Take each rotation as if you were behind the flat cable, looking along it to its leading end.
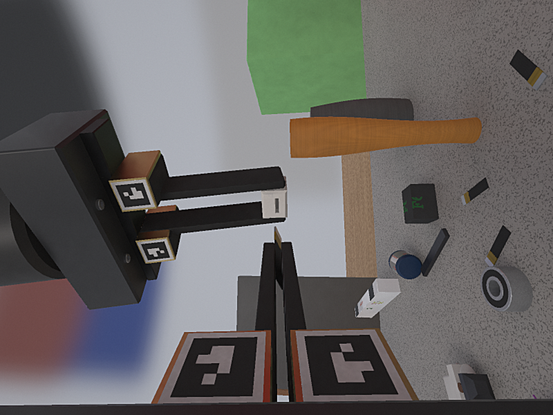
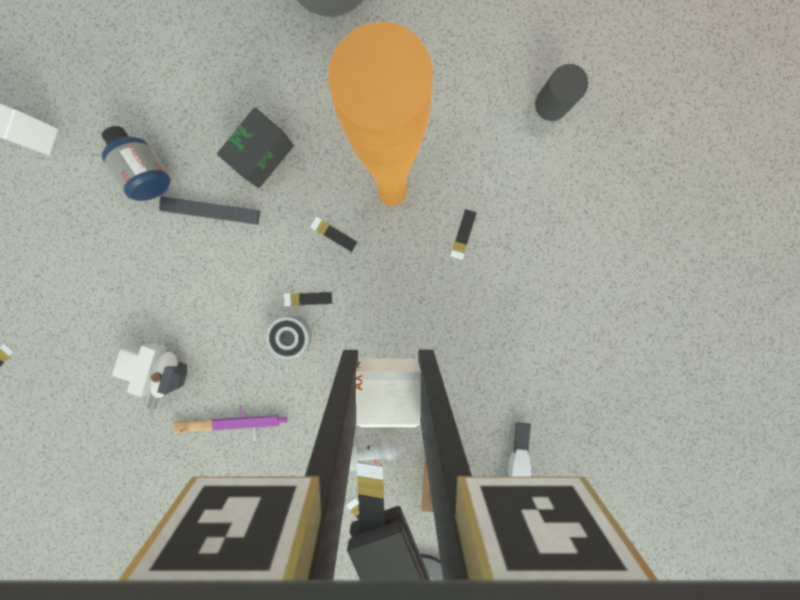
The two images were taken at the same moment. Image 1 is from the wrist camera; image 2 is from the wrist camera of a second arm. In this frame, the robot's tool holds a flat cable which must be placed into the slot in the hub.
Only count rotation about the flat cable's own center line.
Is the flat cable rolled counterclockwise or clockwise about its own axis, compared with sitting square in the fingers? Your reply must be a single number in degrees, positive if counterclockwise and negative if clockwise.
+19

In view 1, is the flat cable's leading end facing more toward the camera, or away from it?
Away
